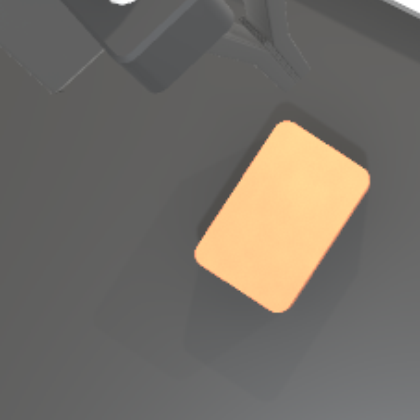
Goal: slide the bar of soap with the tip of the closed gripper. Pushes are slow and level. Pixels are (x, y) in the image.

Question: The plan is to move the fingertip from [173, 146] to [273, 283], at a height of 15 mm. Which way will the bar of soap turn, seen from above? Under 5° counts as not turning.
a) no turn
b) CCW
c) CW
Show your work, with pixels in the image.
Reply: In the image, it goes mostly down.
The center of mass is at [284, 217].
The push's line passes left of the center of mass.
Pushing down, left of the center of mass, turns it counterclockwise.
Answer: b
